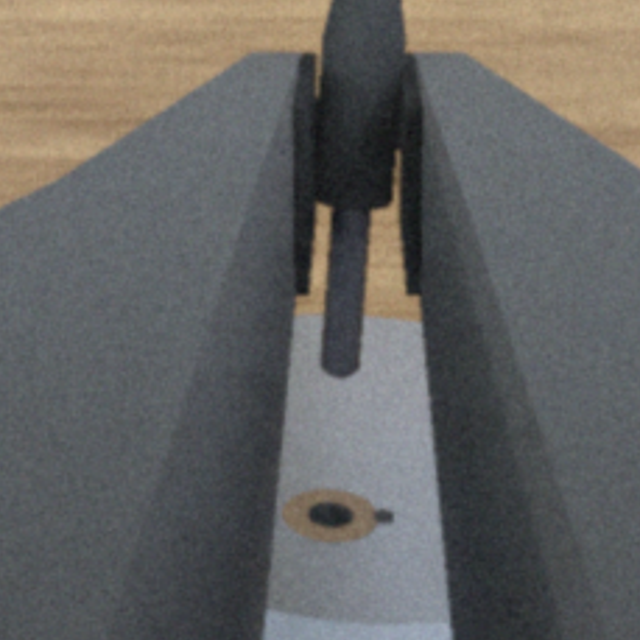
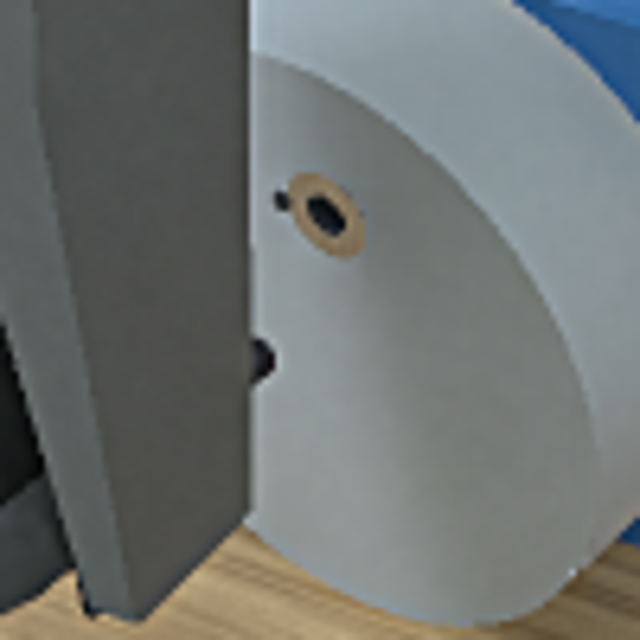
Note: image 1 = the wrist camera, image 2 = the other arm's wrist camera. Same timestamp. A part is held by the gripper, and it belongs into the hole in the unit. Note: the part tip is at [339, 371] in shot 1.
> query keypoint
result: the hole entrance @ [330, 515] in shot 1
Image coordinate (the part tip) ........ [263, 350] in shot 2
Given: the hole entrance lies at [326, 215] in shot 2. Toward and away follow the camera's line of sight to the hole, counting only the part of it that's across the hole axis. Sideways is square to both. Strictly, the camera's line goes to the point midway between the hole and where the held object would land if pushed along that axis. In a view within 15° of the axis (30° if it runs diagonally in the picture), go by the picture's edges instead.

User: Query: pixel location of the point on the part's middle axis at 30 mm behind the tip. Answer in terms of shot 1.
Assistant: [361, 76]

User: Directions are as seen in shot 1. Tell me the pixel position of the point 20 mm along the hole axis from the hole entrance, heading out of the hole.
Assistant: [345, 317]

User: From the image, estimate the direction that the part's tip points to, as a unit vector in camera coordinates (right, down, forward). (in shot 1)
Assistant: [-0.07, 0.97, 0.22]

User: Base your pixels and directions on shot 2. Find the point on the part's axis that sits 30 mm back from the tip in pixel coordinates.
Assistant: [38, 537]

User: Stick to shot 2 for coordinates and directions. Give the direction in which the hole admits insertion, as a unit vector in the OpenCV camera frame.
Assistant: [0.63, -0.49, 0.60]

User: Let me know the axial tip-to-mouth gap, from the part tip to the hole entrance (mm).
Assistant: 11 mm

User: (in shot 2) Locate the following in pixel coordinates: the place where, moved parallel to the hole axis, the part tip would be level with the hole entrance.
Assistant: [337, 288]

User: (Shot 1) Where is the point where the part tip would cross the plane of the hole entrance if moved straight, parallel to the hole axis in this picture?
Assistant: [332, 470]

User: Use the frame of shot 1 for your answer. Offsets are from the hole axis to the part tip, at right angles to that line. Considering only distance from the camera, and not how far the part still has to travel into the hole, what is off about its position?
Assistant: It is too far from the camera

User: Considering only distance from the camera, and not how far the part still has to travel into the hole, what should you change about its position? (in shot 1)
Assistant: Move it closer to the camera

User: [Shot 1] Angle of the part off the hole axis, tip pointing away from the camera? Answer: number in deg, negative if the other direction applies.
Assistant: 0.0

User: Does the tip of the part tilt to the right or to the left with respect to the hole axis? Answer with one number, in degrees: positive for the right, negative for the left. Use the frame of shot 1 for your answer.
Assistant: 0.0

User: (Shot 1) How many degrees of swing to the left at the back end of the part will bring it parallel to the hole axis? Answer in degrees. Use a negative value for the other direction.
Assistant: 0.0
